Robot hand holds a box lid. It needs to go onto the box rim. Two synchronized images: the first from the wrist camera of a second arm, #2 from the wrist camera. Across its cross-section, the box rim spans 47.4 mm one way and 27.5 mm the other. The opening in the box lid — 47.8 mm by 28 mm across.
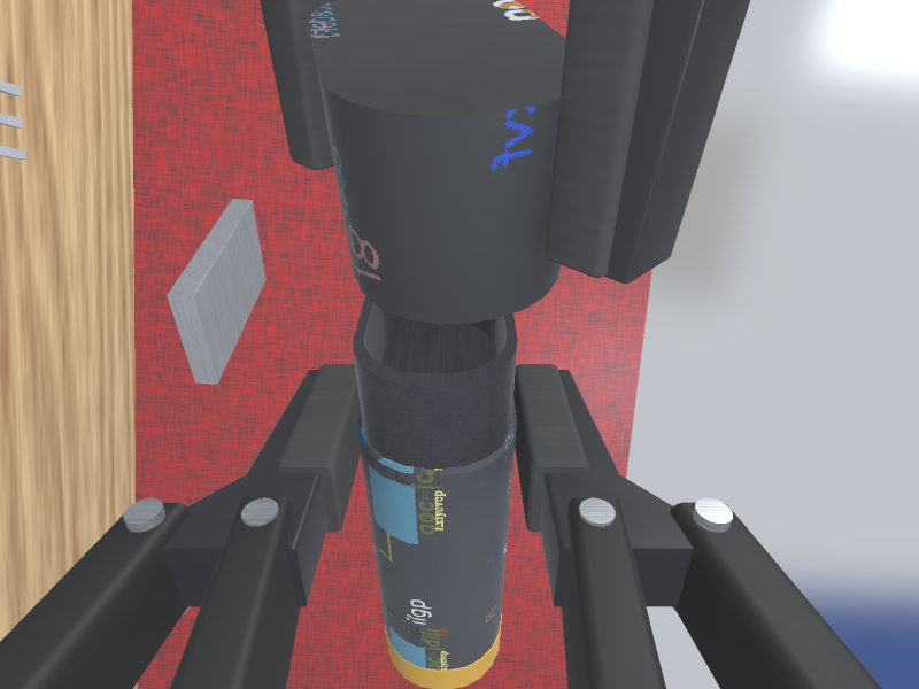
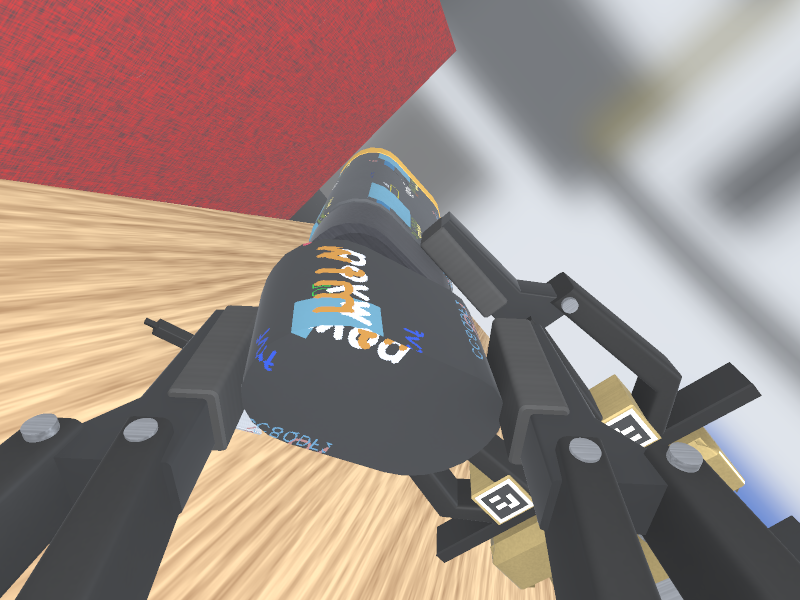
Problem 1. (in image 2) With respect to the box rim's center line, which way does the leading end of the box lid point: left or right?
Left

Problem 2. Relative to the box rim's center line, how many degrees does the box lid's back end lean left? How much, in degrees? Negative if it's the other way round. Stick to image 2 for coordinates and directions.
-8

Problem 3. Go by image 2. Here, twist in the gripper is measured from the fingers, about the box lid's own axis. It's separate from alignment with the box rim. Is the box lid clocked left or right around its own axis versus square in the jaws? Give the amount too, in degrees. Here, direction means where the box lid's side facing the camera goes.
Right, 32 degrees

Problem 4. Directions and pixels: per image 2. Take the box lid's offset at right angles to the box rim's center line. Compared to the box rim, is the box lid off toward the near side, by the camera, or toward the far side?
Toward the near side, 2.6 mm.

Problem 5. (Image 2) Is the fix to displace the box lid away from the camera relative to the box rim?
Yes

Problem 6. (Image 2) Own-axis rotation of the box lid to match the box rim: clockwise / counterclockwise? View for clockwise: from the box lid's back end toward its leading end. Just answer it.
Clockwise

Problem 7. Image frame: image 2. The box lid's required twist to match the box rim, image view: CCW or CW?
CW

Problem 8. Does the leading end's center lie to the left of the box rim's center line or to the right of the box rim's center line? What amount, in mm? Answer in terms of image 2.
Left, 1.5 mm

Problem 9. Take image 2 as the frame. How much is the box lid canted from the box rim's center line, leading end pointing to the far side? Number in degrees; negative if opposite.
-7

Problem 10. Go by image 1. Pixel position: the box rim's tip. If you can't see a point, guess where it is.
(437, 305)

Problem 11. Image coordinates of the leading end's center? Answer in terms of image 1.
(441, 222)

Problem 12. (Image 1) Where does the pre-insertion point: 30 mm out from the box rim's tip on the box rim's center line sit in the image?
(433, 136)

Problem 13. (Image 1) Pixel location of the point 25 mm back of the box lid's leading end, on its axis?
(437, 68)

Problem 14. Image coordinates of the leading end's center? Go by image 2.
(371, 317)

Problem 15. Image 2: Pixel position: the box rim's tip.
(379, 298)

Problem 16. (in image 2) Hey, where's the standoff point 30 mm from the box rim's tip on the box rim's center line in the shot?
(372, 363)

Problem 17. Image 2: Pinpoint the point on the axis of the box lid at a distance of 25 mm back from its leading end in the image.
(378, 395)

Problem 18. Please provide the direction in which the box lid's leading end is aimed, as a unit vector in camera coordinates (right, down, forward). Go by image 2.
[-0.11, -0.59, 0.80]

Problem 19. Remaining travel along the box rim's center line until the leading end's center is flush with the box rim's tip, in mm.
15.0 mm

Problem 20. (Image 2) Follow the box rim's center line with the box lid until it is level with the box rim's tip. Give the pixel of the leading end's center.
(375, 289)

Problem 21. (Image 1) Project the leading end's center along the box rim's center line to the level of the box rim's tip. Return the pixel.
(443, 297)
